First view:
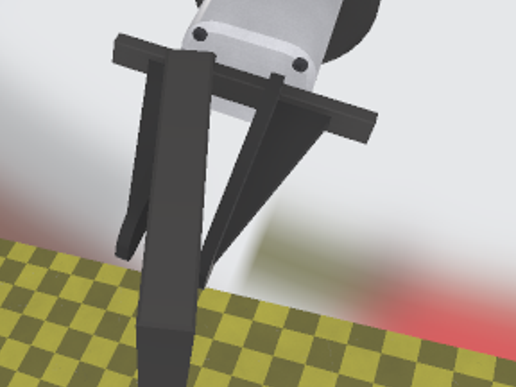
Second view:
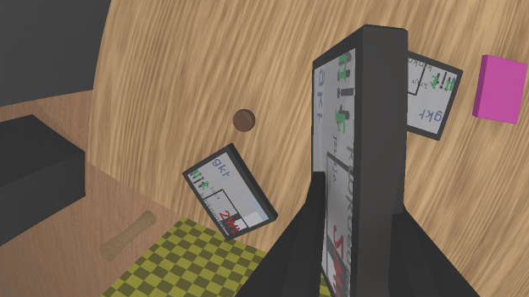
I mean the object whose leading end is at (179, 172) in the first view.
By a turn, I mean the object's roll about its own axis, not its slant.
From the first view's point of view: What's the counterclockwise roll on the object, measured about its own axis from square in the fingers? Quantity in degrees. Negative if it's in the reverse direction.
+15.5
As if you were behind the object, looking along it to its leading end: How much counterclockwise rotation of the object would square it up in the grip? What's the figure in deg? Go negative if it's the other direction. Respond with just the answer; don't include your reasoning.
+15.5
